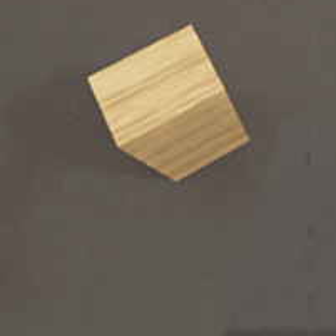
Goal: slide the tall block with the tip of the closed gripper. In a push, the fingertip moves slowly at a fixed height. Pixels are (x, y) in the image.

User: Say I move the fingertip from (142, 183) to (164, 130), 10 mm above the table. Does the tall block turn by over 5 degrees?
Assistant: Yes
